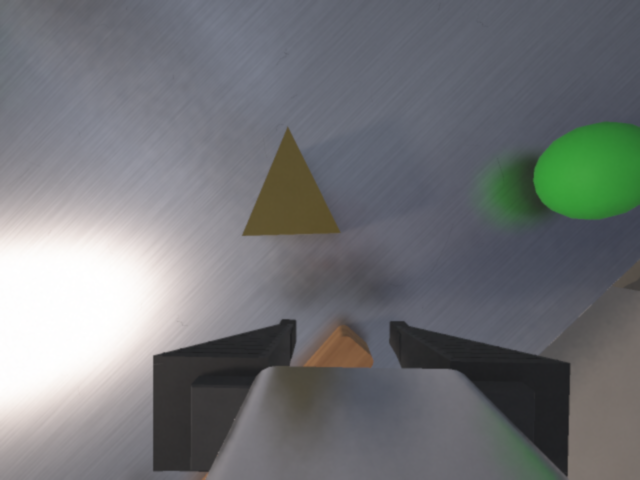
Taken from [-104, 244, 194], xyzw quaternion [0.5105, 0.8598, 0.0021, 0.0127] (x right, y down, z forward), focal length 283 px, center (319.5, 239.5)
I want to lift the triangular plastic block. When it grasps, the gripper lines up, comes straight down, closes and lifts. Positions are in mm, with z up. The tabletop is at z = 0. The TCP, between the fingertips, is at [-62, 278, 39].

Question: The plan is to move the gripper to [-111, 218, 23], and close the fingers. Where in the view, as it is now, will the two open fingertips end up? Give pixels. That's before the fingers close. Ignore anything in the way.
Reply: [251, 204] and [334, 205]

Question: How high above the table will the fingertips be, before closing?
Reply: 23 mm

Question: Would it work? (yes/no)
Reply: yes
